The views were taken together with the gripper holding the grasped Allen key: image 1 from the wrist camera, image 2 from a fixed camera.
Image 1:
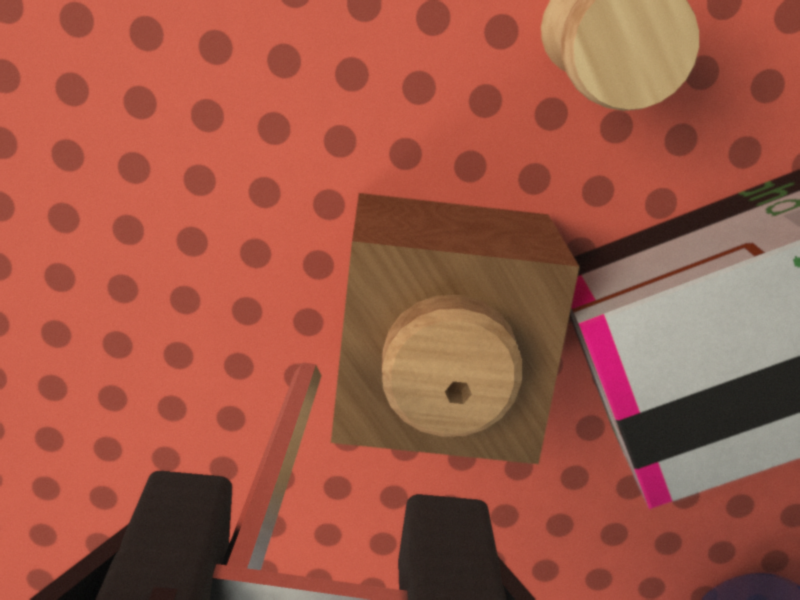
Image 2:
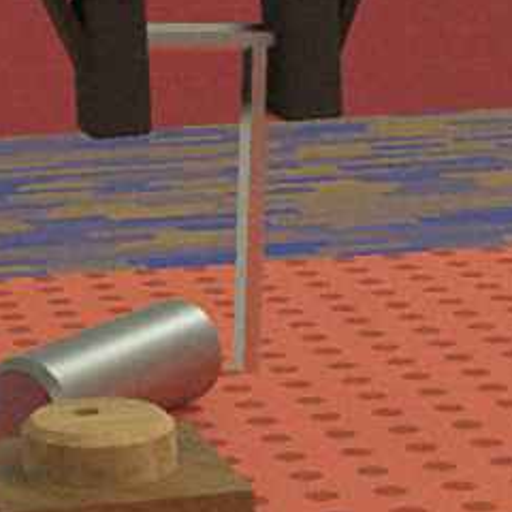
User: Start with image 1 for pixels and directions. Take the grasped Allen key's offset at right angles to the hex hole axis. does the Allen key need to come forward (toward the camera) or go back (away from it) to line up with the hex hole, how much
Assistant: back, 5.7 mm
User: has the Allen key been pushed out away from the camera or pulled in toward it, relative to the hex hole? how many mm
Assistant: pulled in toward the camera, 5.7 mm
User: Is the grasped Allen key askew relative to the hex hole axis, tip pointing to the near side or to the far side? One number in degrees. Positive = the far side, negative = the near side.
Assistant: 0
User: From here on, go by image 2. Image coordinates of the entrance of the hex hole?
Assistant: (85, 411)
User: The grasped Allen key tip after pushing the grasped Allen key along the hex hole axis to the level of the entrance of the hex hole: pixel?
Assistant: (247, 403)
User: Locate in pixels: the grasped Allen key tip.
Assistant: (246, 370)
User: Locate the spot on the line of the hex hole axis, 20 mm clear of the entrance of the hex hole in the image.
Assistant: (80, 285)
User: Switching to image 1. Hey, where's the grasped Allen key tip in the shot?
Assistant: (308, 373)
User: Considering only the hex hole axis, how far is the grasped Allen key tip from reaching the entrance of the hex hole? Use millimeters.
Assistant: 5.1 mm
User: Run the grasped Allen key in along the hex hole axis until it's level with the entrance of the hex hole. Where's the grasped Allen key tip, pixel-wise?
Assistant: (311, 359)
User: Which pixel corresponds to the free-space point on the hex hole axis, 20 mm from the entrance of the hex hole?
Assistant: (467, 456)
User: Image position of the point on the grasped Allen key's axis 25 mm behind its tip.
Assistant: (280, 454)
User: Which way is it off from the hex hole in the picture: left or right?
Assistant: Left
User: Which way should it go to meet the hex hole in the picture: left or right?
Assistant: Right
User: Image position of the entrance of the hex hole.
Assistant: (458, 392)
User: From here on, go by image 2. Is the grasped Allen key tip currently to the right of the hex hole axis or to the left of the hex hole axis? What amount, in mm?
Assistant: 25.1 mm right
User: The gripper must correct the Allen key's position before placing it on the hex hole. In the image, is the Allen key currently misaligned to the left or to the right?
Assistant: To the right
